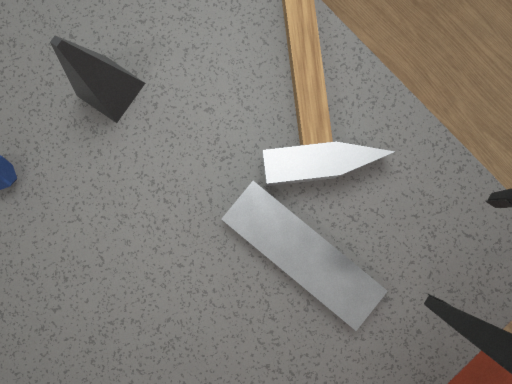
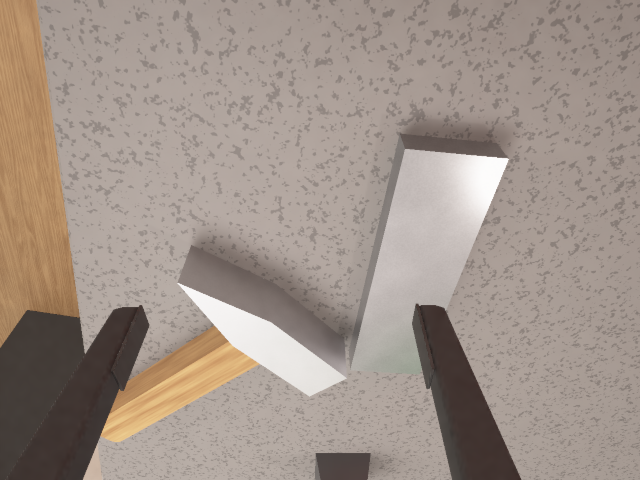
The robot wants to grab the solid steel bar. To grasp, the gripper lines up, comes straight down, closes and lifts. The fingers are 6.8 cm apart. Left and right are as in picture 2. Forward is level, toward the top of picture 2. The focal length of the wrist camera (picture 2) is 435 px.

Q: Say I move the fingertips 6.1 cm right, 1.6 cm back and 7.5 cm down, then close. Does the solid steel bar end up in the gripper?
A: No.

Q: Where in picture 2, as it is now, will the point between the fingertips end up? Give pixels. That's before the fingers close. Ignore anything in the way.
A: (442, 204)

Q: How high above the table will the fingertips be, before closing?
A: 2.0 cm

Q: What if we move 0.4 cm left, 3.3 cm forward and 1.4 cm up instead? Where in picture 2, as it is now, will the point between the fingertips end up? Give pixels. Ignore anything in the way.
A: (240, 246)

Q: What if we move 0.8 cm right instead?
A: (309, 314)
